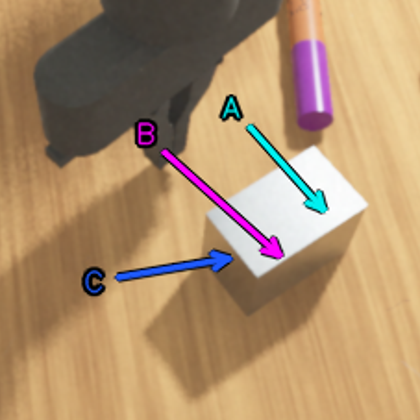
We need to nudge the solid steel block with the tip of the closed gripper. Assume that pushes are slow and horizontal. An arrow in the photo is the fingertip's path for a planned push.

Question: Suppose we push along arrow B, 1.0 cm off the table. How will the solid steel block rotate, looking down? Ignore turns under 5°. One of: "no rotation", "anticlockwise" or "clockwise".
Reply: anticlockwise
